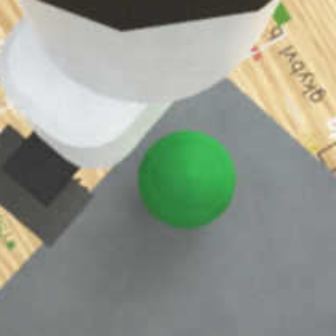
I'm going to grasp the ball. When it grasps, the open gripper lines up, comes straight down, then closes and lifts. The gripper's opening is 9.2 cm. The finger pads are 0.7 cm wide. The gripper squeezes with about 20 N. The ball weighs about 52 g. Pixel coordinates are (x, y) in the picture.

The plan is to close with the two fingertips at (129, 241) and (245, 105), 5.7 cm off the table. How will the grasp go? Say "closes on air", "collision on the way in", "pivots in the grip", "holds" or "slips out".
closes on air
